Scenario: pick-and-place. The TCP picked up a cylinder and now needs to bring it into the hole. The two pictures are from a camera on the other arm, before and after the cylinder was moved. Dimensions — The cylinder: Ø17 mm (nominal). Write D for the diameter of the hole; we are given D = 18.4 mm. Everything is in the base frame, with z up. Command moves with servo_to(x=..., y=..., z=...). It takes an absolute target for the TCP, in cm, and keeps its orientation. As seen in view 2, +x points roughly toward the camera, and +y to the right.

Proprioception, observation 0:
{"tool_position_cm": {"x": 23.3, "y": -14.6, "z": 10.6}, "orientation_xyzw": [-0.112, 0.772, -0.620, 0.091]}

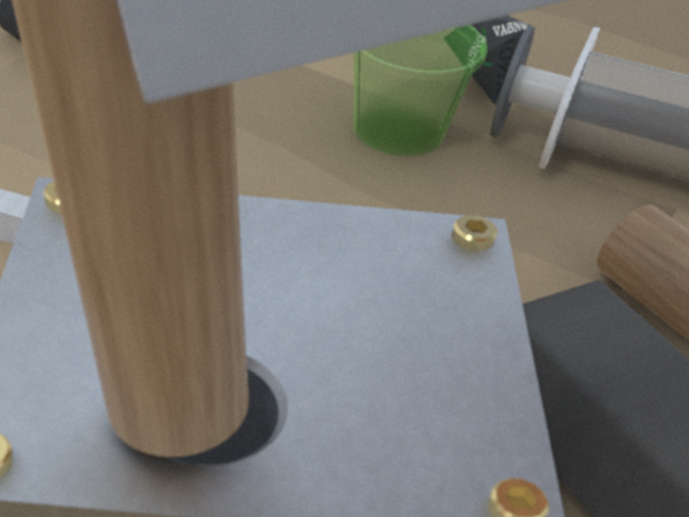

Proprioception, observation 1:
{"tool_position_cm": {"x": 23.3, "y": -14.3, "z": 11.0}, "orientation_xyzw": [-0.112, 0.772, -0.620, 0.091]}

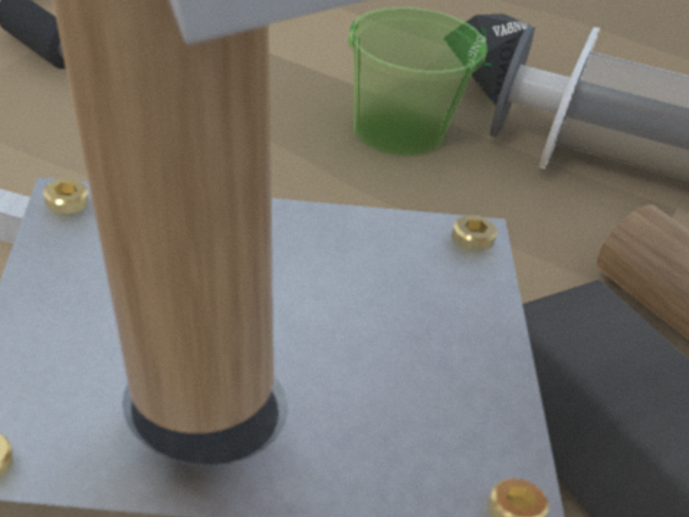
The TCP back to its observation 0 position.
servo_to(x=23.3, y=-14.6, z=10.6)
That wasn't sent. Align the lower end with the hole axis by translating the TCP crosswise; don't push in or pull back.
servo_to(x=23.1, y=-14.2, z=11.0)
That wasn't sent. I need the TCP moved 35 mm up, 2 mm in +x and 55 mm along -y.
servo_to(x=23.5, y=-19.8, z=14.5)
